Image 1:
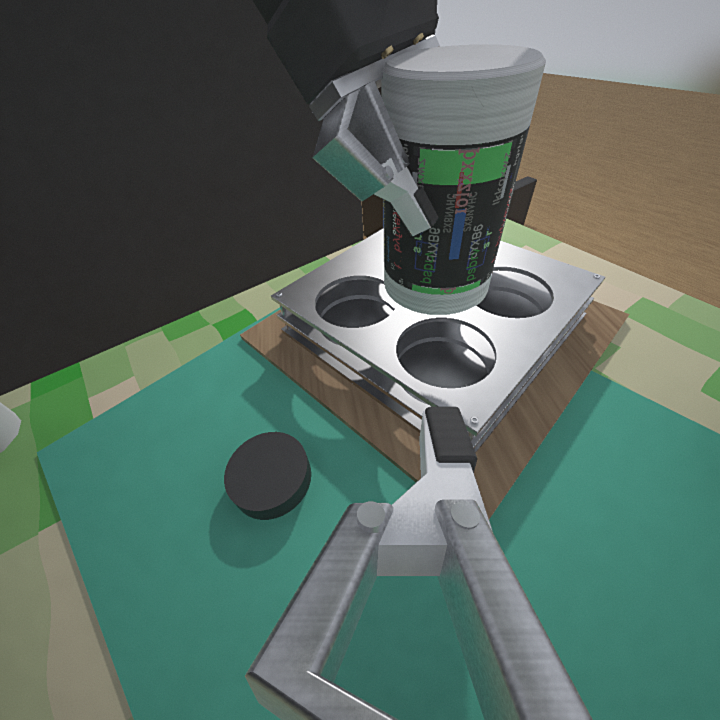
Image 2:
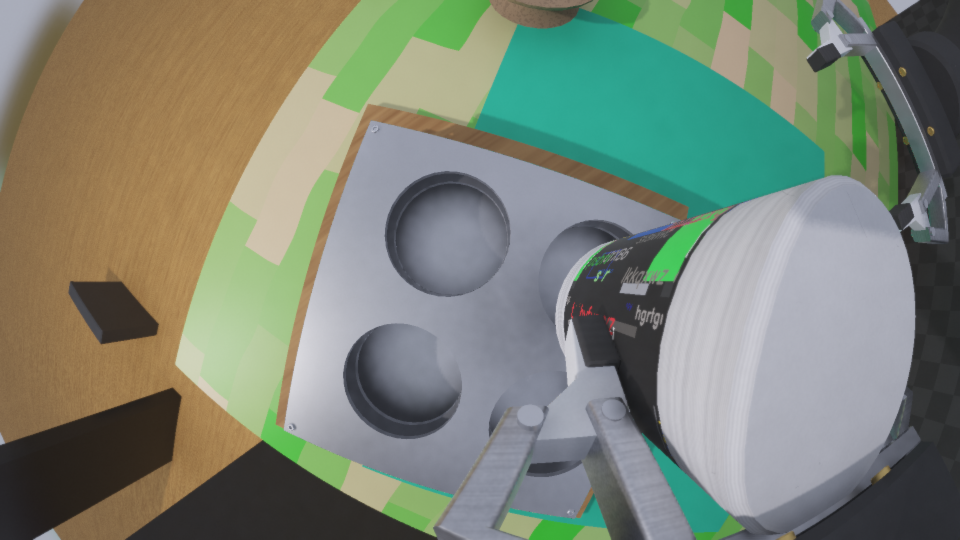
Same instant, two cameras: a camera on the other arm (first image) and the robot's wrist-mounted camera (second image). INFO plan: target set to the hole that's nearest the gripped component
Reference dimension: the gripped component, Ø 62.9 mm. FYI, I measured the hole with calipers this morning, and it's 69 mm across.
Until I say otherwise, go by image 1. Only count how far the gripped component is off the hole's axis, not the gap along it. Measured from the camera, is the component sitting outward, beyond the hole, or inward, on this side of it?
Outward
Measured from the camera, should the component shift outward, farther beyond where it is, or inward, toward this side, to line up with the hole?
Inward
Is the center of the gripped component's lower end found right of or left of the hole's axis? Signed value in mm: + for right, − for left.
-12.4
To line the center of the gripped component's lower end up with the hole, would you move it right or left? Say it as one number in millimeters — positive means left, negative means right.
-12.4
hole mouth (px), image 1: (445, 349)
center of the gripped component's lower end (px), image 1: (434, 284)
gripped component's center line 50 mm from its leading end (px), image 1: (444, 204)
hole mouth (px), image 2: (599, 281)
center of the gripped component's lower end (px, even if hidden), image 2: (625, 314)
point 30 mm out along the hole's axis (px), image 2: (619, 281)
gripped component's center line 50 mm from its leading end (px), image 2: (690, 330)
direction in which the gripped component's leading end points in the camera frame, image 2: [0.00, 0.03, 1.00]
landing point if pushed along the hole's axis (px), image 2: (591, 306)
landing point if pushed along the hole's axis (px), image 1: (428, 339)
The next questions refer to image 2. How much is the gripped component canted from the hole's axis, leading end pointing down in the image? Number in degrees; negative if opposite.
0.0
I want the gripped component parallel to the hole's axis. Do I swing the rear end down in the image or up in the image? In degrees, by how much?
0.0°
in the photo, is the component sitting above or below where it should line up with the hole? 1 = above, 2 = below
2
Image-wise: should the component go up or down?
Up
